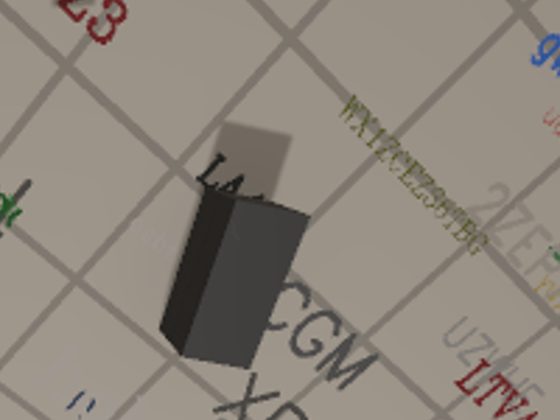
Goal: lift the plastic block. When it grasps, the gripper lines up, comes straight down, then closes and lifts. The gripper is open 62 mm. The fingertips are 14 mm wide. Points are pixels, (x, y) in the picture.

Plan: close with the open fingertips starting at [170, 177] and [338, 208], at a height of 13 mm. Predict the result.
It's held firmly, and lifts cleanly.
